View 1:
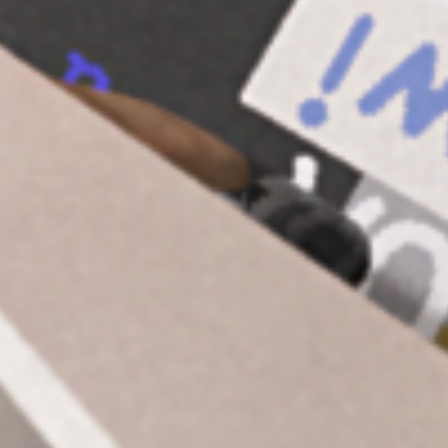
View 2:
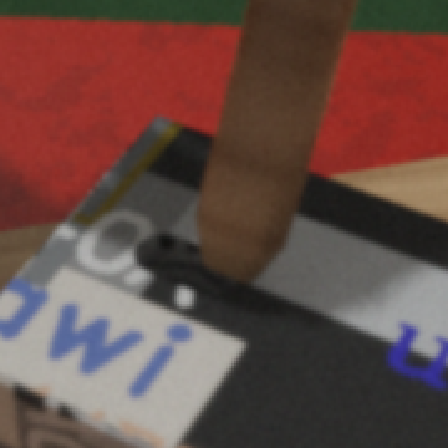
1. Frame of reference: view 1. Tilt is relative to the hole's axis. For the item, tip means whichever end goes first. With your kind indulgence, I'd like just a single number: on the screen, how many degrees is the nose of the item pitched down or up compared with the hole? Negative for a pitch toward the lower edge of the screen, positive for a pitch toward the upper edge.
+21°
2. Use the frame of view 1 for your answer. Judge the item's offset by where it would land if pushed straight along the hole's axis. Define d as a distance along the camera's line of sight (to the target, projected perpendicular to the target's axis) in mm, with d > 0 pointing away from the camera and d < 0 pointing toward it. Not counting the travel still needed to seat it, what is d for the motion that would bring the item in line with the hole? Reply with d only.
-5
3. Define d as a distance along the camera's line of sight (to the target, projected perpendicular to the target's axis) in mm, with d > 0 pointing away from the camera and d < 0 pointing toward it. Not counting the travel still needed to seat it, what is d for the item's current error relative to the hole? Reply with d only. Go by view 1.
5
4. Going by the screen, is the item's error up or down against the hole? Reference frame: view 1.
The error is up on the screen.
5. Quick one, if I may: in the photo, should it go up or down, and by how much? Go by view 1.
Down, 1 mm
